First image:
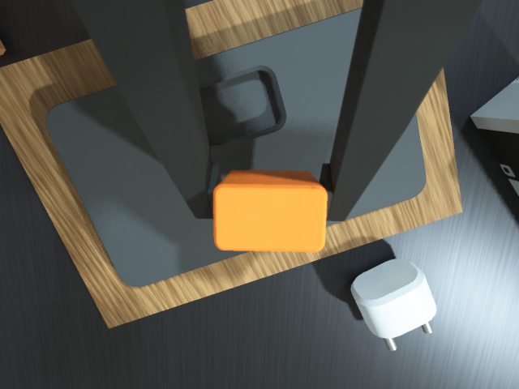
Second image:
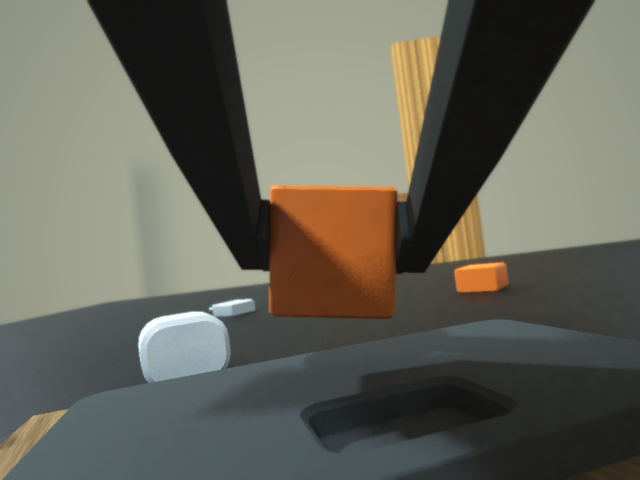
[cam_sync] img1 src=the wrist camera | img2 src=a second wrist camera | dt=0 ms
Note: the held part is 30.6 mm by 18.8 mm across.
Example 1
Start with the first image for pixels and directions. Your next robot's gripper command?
Swing the held part's rear end 7.8° right and 4.6° down in the image, pivoting on its leading end. Roll it 17.8° counterclockwise, as seen from its rear end. Shift the held part 11 mm left and 30 mm up in the image. Then push it straight in.

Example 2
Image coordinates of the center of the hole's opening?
(234, 109)

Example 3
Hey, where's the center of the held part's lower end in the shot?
(269, 196)

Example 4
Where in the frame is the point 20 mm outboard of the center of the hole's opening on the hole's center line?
(236, 112)

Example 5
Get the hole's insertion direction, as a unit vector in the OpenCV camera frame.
[-0.10, -0.27, 0.96]

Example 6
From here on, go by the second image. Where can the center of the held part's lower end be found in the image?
(331, 310)

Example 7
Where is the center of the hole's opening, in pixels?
(403, 407)

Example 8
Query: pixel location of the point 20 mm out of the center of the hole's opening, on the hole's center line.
(389, 300)

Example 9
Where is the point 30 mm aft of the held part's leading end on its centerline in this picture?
(333, 193)

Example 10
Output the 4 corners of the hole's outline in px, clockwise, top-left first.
(302, 408), (449, 375), (521, 406), (335, 454)

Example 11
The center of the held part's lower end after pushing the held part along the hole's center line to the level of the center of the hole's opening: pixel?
(339, 370)

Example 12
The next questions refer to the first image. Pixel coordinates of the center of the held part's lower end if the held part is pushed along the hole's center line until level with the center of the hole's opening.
(264, 185)

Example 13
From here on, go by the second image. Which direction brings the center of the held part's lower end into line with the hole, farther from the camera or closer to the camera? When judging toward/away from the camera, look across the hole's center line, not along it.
closer

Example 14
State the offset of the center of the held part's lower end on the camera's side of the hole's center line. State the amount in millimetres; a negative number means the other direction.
-29
